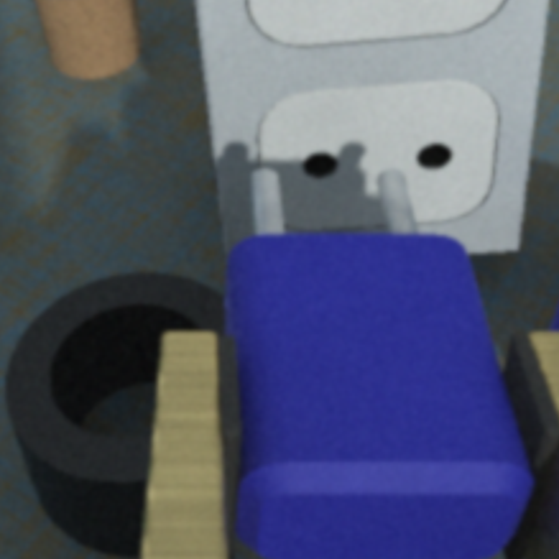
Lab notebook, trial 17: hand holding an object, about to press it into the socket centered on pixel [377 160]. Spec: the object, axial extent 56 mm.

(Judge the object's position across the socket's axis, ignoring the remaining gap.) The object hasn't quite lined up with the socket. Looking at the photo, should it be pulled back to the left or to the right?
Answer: It should be pulled back to the right.
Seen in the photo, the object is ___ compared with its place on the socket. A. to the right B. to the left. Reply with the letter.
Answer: B
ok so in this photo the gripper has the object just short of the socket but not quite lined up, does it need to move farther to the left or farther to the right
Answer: farther to the right
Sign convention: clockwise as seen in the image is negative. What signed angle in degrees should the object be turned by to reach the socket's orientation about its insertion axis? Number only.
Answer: 7
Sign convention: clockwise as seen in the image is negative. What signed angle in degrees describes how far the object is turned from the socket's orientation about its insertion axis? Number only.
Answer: -7
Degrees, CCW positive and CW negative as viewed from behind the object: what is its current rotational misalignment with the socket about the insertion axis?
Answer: -7°
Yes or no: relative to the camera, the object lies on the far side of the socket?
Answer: No
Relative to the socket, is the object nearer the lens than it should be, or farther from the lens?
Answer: Nearer
